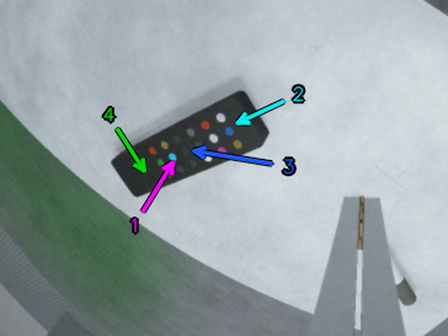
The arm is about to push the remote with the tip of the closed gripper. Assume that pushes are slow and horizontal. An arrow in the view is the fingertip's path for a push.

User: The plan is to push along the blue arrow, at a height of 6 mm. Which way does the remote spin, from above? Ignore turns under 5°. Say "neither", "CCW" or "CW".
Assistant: CCW
